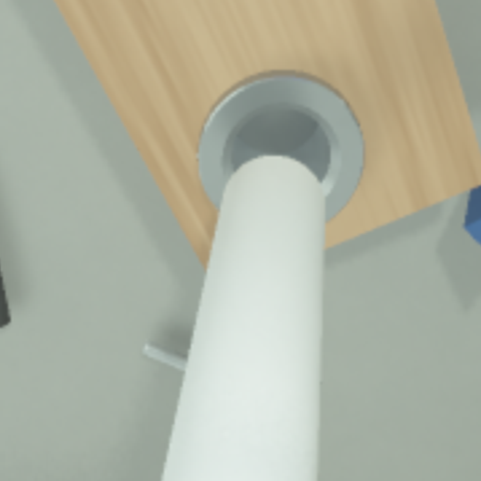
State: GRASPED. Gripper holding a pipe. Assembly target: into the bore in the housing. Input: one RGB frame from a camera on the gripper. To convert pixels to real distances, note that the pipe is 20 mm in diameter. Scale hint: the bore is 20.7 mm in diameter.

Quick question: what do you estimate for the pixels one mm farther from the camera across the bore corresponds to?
4.6
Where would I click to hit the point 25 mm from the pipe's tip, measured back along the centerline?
[266, 265]
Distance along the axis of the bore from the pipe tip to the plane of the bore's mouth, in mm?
19.5 mm
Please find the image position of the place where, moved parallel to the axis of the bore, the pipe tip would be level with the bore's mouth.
[269, 159]
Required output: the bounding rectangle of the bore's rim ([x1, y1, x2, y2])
[231, 112, 331, 208]
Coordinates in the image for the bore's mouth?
[281, 162]
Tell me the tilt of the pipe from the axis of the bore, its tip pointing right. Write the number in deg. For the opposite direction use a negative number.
5
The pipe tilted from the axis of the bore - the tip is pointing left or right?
Right
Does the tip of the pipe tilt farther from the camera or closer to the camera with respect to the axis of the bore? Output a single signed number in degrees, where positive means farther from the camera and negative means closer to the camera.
6
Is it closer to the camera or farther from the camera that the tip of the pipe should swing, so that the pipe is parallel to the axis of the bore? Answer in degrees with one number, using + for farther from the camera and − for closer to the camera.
-6
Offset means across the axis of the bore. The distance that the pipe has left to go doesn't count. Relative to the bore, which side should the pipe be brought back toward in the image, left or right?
Right
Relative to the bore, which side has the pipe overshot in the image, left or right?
Left
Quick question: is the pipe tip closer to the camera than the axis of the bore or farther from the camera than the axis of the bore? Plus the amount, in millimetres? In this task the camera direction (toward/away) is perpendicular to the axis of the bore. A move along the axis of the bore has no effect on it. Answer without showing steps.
0.9 mm closer
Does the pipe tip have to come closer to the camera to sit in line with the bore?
No
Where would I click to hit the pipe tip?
[274, 207]
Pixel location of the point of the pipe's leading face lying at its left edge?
[223, 211]
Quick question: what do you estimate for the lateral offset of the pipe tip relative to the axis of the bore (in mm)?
2.6
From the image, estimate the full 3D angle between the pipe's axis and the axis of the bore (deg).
8
